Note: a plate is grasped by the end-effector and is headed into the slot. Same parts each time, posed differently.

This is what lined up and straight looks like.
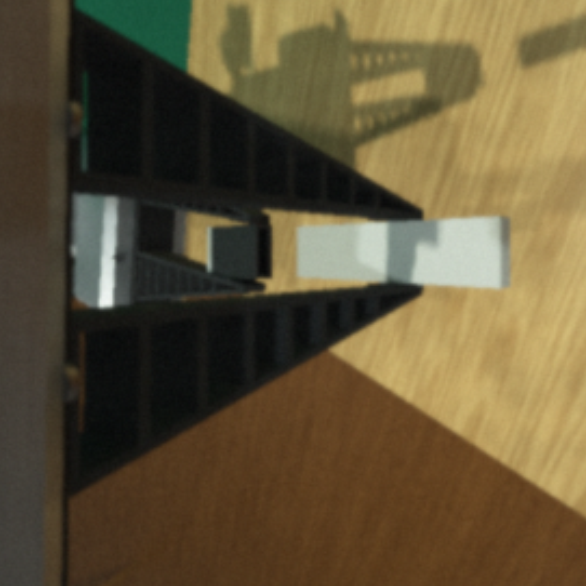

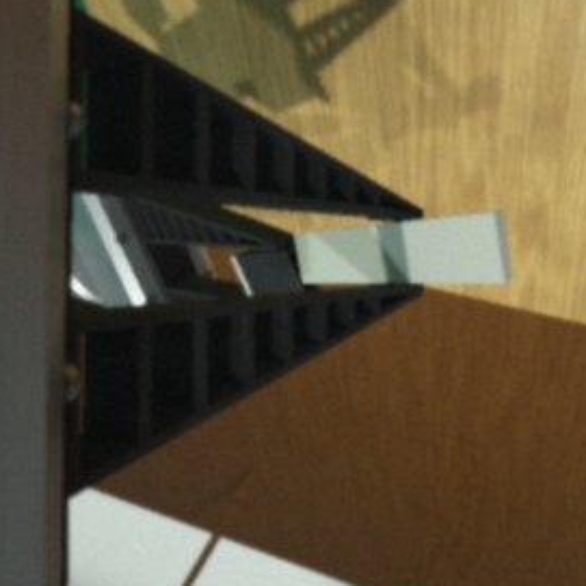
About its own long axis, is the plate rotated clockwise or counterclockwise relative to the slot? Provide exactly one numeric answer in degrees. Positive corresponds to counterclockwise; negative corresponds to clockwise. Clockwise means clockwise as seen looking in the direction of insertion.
-14
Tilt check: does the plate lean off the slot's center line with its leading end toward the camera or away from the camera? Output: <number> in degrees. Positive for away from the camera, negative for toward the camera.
0
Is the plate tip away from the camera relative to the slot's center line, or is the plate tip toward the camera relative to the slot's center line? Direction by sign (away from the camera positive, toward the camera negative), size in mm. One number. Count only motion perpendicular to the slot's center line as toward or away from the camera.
-2.8
